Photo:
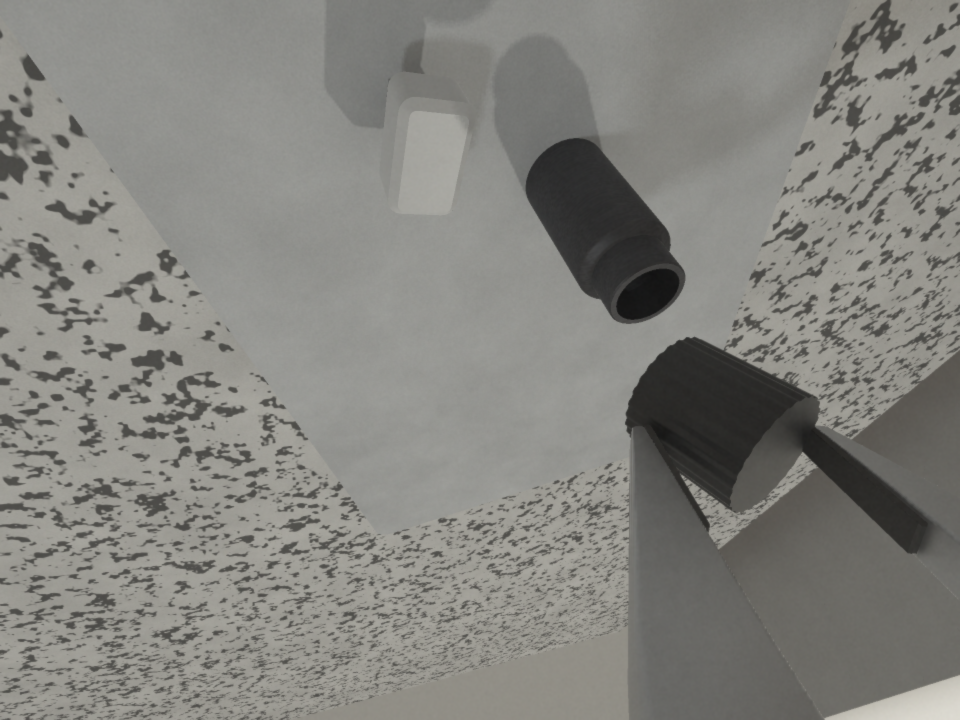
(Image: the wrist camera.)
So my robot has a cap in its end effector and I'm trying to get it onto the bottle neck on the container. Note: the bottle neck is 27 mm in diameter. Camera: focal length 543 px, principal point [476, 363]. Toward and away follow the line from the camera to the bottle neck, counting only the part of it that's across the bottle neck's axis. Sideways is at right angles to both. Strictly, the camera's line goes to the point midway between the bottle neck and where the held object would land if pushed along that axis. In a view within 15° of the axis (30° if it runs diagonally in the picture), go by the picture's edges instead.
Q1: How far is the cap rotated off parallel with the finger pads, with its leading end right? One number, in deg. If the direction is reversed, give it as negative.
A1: -34
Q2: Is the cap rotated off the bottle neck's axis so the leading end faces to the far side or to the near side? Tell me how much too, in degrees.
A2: Far side, 1°
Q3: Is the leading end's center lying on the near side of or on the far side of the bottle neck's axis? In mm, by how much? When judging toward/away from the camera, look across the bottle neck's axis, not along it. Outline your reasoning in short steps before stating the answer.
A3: Leading end at [667, 390], bottle neck at [647, 295]
Gap along the axis ≈ 41.9 mm
Pushed straight on, it lands at [602, 288]
Its miss has a component of 30.7 px to the near side
Scale that way ≈ 1.92 px/mm
Offset = 30.7 / 1.92 = 16.0 mm
Answer: Near side, 16.0 mm
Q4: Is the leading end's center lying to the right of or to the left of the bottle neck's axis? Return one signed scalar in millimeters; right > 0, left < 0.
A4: -10.3
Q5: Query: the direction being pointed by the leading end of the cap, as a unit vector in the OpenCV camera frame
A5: [-0.56, -0.45, 0.69]
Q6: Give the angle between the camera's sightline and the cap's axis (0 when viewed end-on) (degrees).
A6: 64°
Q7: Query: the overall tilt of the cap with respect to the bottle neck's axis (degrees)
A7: 24°
